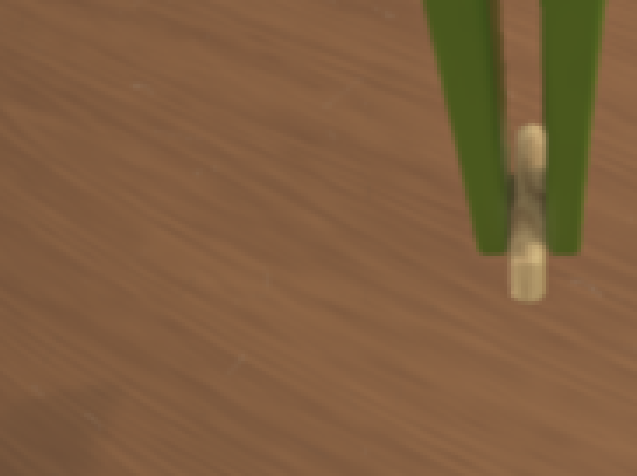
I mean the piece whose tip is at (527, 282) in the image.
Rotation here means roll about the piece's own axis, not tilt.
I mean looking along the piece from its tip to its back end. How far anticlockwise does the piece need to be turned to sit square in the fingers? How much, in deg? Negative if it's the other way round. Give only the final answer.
1
